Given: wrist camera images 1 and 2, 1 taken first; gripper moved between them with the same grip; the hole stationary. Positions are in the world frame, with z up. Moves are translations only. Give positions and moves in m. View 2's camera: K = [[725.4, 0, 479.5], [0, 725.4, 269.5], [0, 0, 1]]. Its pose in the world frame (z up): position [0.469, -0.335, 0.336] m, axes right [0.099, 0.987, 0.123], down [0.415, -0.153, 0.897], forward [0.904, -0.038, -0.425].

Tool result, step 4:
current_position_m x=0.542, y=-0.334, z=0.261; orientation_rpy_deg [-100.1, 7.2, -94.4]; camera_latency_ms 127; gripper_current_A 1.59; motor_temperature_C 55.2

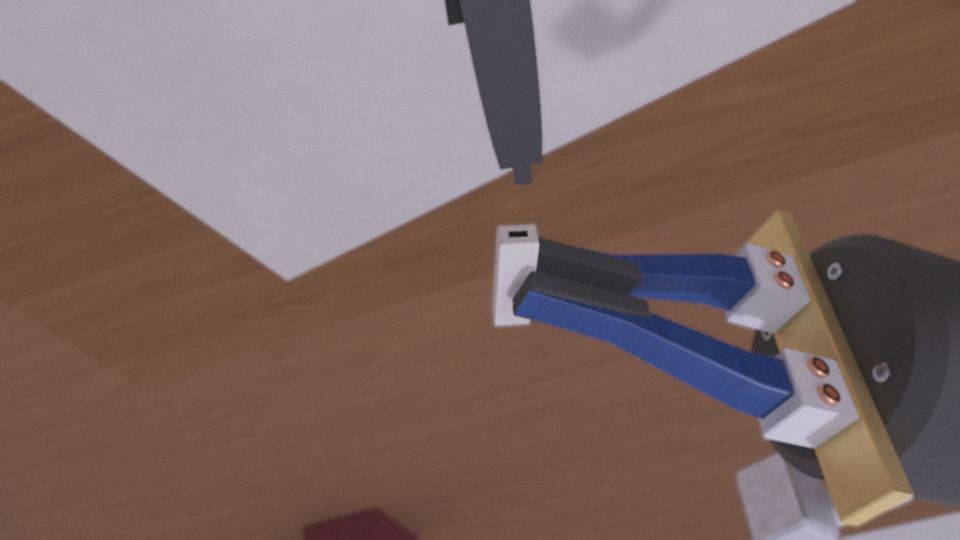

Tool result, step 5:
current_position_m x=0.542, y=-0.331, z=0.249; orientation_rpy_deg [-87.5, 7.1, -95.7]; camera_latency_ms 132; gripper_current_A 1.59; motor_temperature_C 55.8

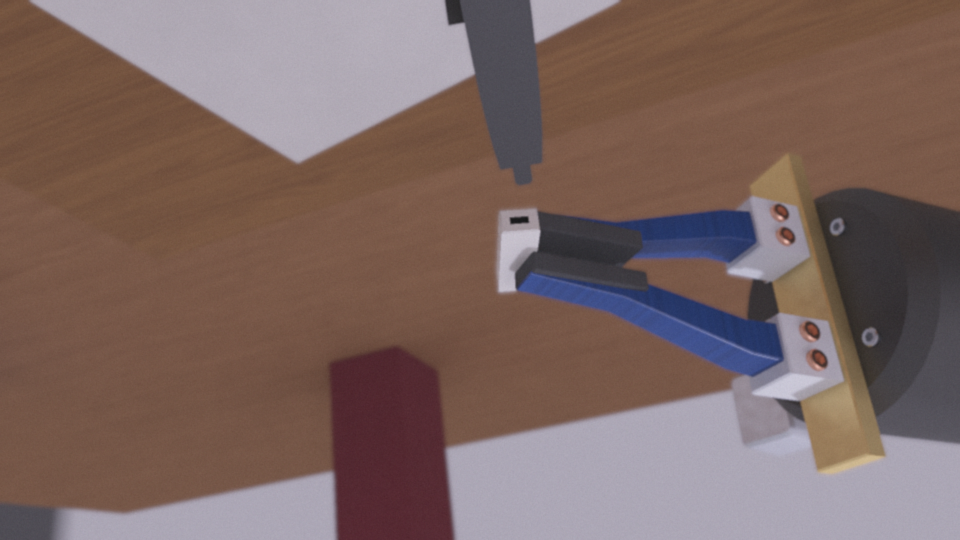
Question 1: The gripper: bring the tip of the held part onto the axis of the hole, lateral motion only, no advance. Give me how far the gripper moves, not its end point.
x=0.000, y=0.000, z=-0.002
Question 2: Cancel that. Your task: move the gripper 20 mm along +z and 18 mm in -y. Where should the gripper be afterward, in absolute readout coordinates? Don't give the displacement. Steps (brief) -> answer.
Now at x=0.542, y=-0.331, z=0.249
Move by x=0.000, y=-0.018, z=0.020
x: 0.542 + 0.000 = 0.542
y: -0.331 - 0.018 = -0.349
z: 0.249 + 0.020 = 0.269
So: x=0.542, y=-0.349, z=0.269
